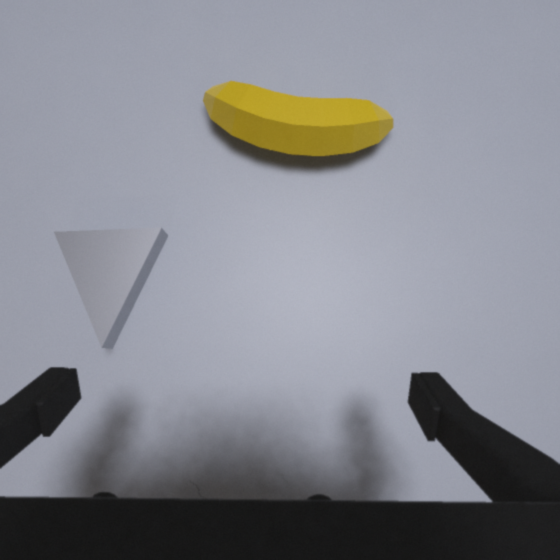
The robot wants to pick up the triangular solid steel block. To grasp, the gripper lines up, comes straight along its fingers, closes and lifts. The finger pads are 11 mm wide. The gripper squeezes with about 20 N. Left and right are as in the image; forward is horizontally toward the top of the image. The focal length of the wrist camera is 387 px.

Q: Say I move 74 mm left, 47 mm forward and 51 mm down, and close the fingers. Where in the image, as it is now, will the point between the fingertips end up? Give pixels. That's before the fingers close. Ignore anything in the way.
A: (96, 274)

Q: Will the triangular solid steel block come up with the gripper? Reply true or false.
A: false

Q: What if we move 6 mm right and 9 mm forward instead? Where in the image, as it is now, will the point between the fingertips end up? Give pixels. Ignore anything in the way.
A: (265, 355)

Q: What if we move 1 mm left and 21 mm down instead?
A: (246, 381)

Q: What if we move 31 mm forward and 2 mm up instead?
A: (246, 286)

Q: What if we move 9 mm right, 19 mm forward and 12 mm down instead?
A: (273, 326)

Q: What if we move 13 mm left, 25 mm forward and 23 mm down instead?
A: (217, 315)

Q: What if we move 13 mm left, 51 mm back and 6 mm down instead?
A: (201, 558)

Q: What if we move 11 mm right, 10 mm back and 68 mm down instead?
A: (278, 399)

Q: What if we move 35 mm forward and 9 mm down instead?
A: (248, 281)
